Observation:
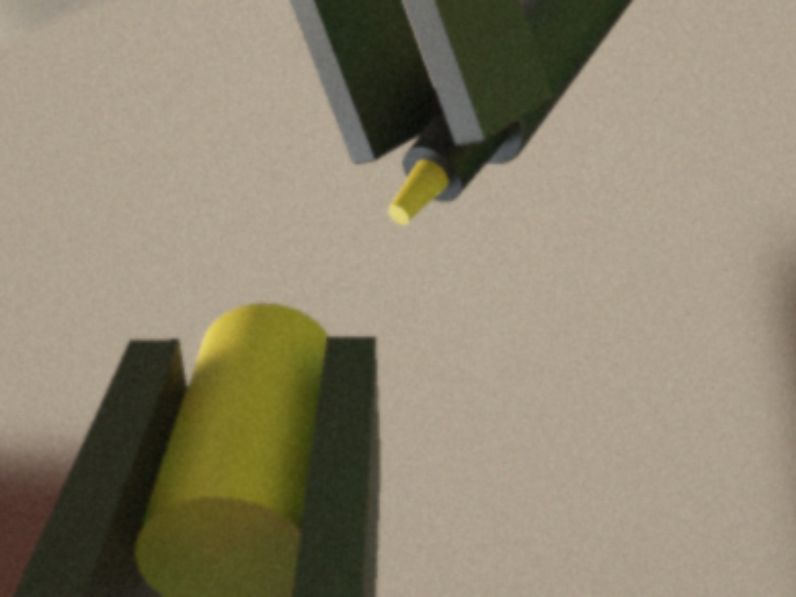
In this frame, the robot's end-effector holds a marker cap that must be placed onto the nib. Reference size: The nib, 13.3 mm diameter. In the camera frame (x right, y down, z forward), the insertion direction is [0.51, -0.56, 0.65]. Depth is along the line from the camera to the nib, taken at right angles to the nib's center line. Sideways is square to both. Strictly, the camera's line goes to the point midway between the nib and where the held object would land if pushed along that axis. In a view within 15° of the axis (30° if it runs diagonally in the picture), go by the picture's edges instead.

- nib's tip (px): x=398, y=214
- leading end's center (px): x=269, y=355
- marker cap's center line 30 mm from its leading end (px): x=225, y=554
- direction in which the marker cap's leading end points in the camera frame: [-0.01, -0.43, 0.90]
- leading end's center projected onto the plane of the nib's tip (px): x=402, y=197
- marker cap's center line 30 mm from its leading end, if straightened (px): x=101, y=554

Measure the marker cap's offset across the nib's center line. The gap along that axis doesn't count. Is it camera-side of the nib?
Yes.

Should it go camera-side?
No.

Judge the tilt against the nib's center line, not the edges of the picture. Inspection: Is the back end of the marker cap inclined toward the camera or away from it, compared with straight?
The back end is inclined 30° toward the camera.

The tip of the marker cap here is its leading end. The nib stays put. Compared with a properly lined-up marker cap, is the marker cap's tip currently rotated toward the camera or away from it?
The tip is rotated 30° away from the camera.
